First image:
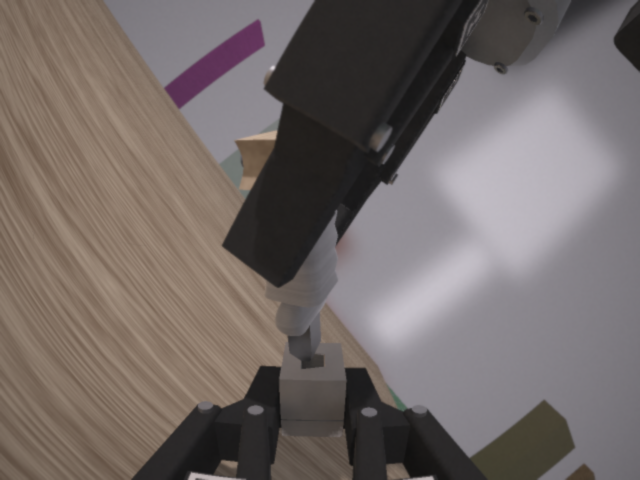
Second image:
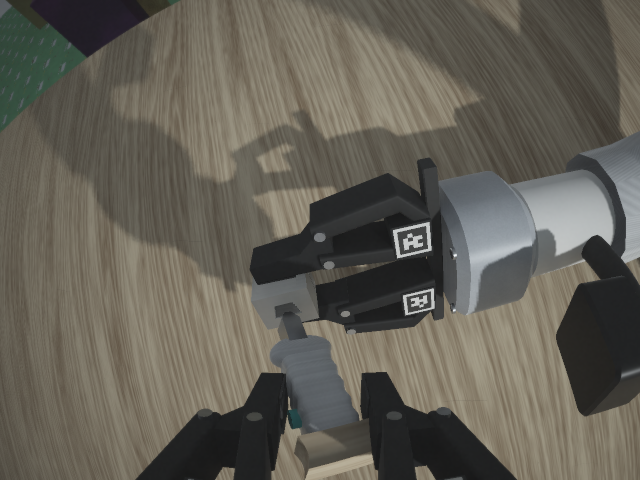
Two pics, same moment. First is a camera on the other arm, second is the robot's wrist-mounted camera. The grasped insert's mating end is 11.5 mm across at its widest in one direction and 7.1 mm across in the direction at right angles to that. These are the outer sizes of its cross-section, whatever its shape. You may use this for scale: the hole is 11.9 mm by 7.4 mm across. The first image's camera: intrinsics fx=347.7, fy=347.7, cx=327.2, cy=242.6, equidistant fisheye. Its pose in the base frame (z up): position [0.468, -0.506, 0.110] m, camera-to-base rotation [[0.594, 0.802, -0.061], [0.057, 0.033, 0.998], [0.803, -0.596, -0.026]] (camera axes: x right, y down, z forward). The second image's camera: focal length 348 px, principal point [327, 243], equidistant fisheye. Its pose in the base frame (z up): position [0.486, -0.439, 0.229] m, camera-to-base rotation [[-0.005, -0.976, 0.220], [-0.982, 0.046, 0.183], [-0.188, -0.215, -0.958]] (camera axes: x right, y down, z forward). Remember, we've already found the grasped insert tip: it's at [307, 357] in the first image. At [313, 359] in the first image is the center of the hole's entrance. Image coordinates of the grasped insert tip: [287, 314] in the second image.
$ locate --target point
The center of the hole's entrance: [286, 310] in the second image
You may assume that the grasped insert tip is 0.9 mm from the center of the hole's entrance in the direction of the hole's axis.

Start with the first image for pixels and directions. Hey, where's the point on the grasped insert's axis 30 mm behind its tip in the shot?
[301, 281]
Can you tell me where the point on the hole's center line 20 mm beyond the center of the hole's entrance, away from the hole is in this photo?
[314, 305]
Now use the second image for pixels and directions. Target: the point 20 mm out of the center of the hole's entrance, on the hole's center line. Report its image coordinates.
[287, 346]
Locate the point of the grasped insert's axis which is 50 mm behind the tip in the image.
[322, 411]
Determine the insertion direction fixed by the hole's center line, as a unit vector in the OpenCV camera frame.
[-0.11, -0.60, 0.80]
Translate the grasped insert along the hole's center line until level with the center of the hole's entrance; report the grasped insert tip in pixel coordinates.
[287, 312]
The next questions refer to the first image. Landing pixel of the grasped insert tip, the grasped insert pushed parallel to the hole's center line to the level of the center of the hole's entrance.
[307, 359]
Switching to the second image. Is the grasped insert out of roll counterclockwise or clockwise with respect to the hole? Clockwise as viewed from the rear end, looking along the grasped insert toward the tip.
clockwise
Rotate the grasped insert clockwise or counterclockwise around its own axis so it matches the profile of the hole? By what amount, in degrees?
counterclockwise, 23°
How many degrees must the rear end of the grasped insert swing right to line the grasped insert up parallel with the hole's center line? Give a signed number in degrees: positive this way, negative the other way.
-13
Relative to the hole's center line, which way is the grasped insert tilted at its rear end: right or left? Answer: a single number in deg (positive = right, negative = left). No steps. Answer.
13
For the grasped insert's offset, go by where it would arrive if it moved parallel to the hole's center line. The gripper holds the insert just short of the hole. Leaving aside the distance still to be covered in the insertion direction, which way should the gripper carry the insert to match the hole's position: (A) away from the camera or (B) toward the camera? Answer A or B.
B
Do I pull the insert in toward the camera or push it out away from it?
Pull it in toward the camera, 1.7 mm.
